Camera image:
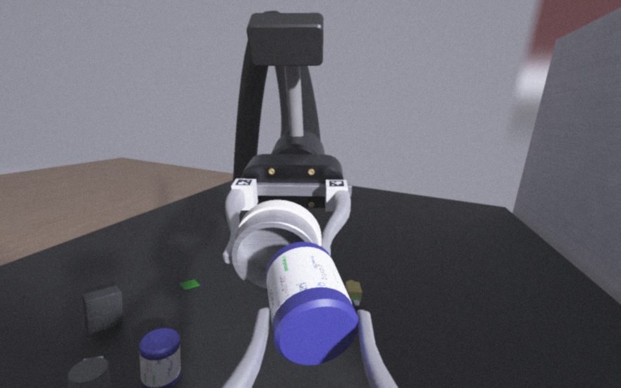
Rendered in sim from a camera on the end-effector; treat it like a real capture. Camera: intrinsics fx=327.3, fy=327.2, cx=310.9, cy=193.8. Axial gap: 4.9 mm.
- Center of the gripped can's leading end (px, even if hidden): [299, 268]
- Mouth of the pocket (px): [274, 260]
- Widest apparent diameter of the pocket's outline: 76 px
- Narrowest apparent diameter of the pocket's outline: 62 px
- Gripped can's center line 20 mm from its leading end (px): [306, 293]
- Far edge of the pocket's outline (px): [270, 289]
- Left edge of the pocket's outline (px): [237, 254]
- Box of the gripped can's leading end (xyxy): [269, 243, 328, 292]
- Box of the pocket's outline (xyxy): [237, 227, 312, 289]
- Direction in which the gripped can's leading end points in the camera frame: [-0.20, -0.40, 0.89]
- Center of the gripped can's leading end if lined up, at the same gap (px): [273, 265]
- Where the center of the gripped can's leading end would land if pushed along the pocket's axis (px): [299, 263]
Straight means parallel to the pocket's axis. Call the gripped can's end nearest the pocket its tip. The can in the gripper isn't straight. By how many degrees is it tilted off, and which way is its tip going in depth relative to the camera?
3°, tip away from the camera
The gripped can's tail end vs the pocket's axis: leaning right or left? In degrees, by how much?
13° right
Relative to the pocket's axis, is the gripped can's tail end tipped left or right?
Right
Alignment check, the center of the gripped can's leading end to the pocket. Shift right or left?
Left
